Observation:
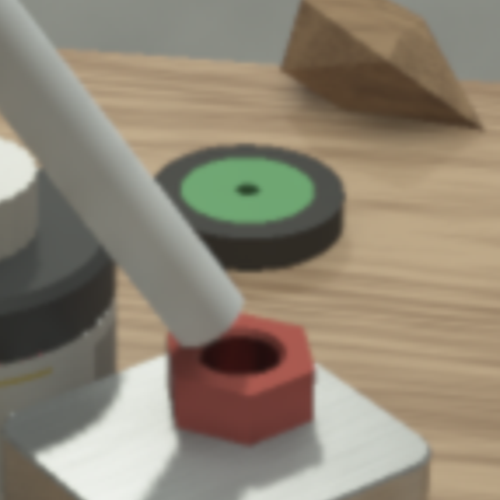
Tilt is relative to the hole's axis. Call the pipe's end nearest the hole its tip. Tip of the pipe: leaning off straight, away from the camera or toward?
Away
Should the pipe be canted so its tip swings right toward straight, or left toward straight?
Left
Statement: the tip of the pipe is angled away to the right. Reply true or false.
true
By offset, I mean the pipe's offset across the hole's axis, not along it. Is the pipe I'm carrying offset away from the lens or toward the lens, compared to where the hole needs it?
It's offset away from the lens.
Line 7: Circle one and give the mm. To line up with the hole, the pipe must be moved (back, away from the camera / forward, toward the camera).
Forward, toward the camera, 2.4 mm
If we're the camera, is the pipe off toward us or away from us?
away from us
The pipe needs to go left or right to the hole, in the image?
Right
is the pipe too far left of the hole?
yes
